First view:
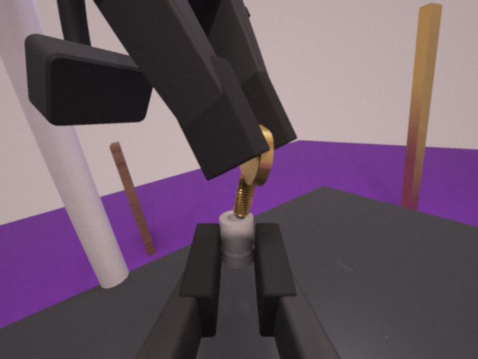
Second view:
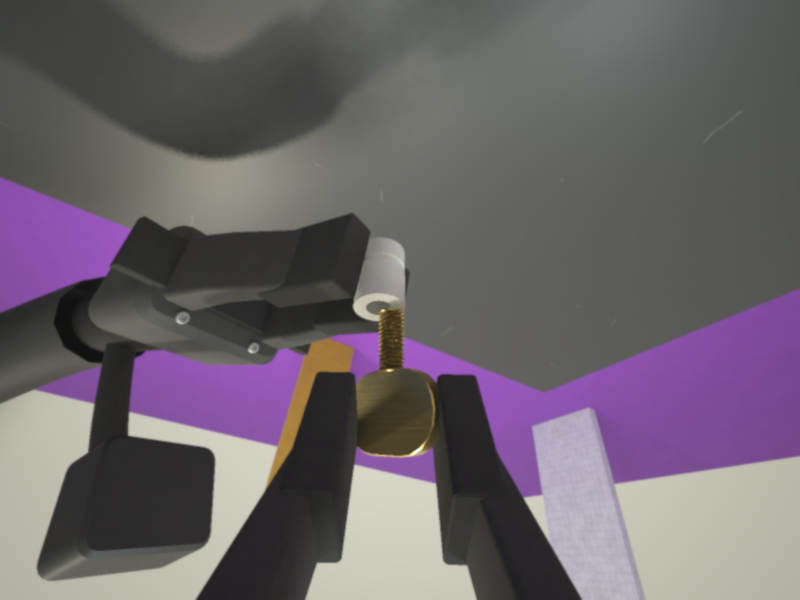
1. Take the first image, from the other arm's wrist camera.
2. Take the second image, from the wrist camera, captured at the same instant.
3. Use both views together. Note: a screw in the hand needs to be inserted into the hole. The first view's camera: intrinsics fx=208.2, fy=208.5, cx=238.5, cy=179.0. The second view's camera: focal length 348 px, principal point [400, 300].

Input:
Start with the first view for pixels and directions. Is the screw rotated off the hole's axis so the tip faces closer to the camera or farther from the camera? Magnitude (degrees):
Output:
7.1° farther
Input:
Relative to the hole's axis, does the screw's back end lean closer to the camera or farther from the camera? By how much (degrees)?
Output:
7.1° closer
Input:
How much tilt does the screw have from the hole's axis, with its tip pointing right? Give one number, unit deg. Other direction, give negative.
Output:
-12.4
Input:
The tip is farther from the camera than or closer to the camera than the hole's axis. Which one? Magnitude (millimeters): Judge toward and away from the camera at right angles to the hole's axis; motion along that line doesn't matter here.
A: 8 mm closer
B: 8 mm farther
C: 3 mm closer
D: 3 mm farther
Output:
D
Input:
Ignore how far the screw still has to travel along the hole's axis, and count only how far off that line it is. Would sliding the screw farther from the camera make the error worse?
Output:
Yes
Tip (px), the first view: [241, 212]
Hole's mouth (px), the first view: [236, 217]
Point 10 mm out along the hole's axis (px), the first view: [235, 197]
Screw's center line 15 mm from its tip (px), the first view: [247, 183]
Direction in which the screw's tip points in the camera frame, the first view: [-0.18, 0.90, 0.39]
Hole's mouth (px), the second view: [379, 308]
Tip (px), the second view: [391, 311]
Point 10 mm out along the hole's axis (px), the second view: [378, 337]
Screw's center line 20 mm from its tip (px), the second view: [391, 377]
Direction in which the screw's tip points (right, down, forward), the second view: [-0.01, -0.94, 0.34]
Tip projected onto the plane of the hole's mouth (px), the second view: [391, 309]
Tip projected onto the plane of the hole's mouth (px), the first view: [241, 214]
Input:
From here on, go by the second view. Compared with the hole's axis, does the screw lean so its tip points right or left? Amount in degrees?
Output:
1.1° left
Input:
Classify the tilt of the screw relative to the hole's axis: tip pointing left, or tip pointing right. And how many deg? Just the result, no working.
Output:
1.1° left
